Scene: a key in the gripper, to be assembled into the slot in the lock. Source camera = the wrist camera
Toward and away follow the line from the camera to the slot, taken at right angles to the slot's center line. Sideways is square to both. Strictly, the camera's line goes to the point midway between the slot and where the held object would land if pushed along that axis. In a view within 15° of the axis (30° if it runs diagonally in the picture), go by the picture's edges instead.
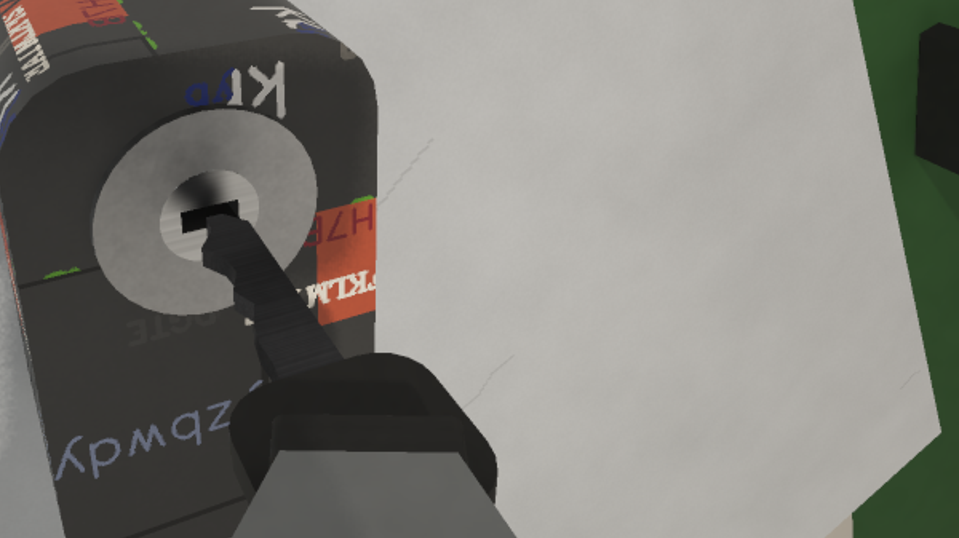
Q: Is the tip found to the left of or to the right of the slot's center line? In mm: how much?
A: left, 0.1 mm
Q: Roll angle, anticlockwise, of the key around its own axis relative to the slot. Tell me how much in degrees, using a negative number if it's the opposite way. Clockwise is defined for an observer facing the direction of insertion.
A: 0
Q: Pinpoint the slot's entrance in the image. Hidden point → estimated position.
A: (210, 216)
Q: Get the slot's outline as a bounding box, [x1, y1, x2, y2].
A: [180, 199, 239, 233]
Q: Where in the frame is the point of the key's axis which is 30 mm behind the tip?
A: (308, 376)
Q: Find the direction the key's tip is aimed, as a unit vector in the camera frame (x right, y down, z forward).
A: [-0.40, -0.38, 0.83]
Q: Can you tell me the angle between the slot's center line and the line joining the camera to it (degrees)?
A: 35°
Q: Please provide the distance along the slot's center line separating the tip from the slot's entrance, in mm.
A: 2.0 mm
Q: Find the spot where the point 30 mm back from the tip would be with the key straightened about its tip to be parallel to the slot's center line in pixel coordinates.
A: (309, 376)
